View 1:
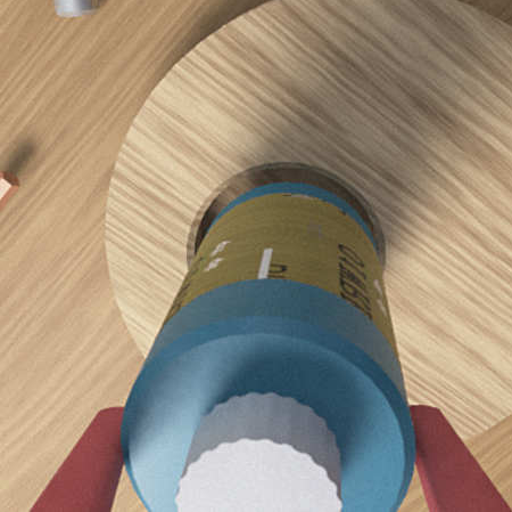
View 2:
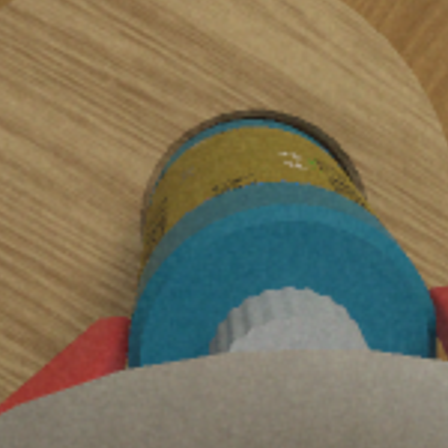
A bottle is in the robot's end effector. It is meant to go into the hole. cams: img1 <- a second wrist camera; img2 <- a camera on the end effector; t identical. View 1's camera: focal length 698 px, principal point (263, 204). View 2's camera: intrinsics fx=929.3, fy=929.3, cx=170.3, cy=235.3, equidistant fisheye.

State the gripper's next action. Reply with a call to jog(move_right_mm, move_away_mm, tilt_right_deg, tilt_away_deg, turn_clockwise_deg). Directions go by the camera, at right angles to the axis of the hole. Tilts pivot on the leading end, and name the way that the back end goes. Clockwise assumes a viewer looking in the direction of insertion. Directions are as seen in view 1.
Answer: jog(-1.0, -1.6, 2, 1, 0)
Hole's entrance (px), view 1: (285, 258)
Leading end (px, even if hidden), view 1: (289, 265)
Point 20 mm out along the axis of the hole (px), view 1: (284, 289)
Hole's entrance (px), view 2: (255, 224)
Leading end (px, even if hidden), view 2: (250, 219)
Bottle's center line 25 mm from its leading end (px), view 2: (258, 250)
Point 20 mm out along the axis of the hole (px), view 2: (257, 246)
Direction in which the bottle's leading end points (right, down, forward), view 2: [0.02, -0.28, 0.96]
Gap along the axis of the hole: 1.2 mm
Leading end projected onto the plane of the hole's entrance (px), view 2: (250, 218)
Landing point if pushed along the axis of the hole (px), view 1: (289, 263)

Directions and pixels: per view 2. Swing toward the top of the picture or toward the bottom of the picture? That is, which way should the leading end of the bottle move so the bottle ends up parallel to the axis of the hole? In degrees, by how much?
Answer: 1 deg down

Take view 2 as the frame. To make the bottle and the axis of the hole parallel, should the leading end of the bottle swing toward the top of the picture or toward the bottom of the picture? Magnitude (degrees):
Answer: 1 deg down

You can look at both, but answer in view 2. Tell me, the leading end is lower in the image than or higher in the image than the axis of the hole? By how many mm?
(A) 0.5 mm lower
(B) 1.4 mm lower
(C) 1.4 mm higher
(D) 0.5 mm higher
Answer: C

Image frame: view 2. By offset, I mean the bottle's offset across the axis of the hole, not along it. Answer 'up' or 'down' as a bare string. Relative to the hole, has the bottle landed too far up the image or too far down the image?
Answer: up
